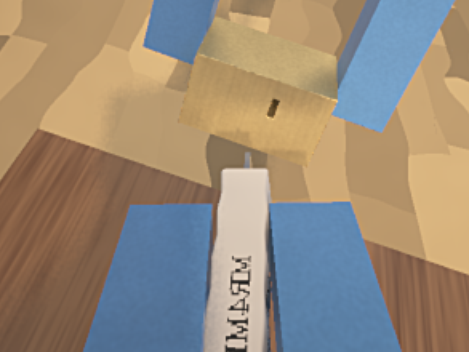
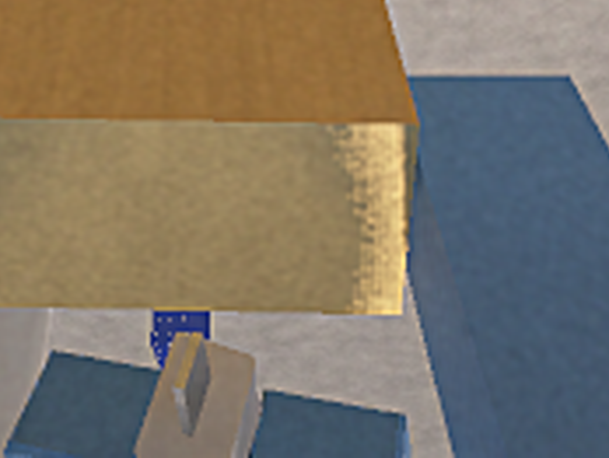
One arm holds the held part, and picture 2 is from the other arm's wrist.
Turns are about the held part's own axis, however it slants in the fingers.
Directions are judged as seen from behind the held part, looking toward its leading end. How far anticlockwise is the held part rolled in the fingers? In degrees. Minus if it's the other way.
+5.9
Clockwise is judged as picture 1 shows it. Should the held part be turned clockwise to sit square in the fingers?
yes
